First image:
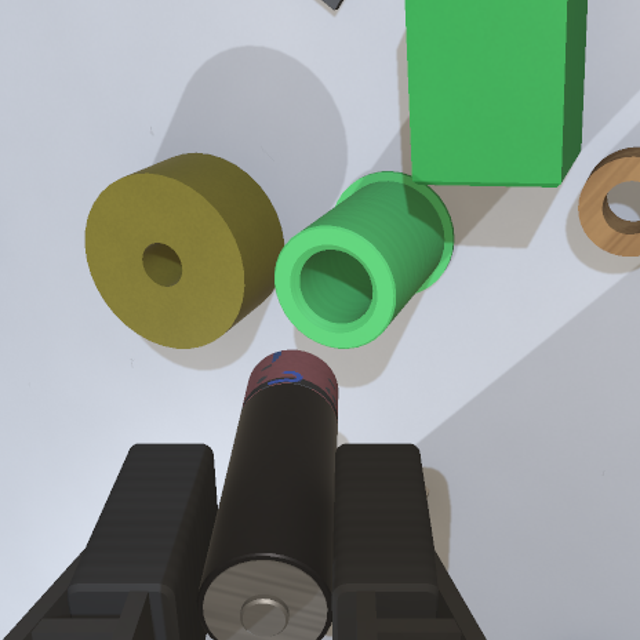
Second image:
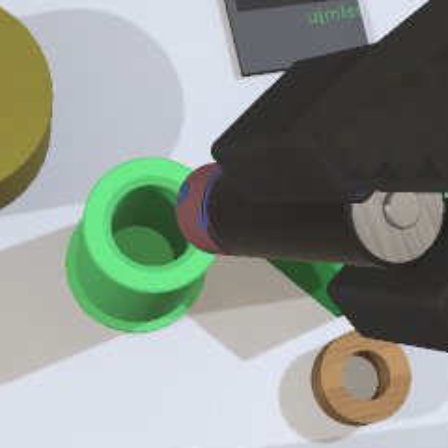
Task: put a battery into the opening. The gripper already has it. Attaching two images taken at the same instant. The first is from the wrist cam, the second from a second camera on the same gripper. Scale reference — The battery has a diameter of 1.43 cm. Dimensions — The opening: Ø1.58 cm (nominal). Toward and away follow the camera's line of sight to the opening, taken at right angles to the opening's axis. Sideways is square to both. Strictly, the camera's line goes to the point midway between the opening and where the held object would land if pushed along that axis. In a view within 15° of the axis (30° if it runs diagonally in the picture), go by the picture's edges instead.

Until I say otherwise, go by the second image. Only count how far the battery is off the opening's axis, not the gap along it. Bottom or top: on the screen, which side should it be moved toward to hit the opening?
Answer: top
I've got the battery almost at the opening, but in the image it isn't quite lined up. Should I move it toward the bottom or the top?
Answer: top
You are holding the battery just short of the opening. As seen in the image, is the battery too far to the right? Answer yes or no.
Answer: Yes
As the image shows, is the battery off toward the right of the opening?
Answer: Yes
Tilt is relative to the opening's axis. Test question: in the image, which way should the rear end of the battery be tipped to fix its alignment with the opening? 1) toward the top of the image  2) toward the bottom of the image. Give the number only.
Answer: 1
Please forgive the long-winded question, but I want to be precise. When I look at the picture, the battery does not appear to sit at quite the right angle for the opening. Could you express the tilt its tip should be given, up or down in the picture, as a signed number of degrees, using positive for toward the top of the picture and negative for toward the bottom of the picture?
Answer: -13°
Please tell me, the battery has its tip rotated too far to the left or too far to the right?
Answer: Too far to the left.
